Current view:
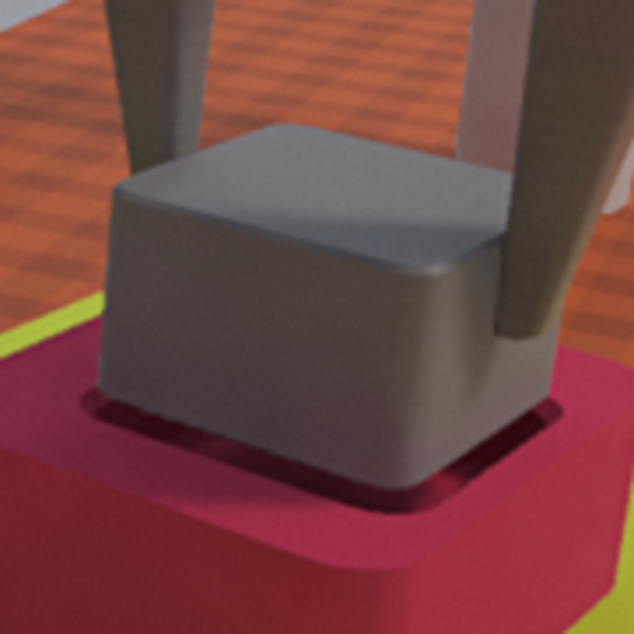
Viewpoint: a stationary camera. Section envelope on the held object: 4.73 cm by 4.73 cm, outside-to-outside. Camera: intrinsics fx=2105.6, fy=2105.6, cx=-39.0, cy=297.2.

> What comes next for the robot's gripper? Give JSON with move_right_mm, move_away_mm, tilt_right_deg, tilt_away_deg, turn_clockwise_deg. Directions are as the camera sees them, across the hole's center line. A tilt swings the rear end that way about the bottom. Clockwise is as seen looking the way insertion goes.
{"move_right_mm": 0.0, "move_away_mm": 0.1, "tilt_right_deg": 0, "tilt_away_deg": 0, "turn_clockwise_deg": 0}
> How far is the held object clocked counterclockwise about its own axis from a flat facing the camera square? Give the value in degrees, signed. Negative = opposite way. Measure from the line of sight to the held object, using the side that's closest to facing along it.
-27
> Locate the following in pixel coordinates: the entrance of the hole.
[323, 404]
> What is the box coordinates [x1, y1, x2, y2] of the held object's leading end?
[88, 307, 553, 497]
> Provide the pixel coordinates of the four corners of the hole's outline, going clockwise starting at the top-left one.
[76, 405], [261, 315], [562, 404], [400, 516]
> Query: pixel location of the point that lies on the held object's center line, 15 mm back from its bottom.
[336, 287]
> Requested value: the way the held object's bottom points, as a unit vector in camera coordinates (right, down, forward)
[-0.05, 0.94, 0.35]
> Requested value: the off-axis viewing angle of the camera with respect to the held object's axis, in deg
68
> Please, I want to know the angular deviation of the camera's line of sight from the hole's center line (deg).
68
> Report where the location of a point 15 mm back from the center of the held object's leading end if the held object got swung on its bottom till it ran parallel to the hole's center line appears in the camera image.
[336, 287]
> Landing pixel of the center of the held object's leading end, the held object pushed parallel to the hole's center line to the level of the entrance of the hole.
[322, 405]
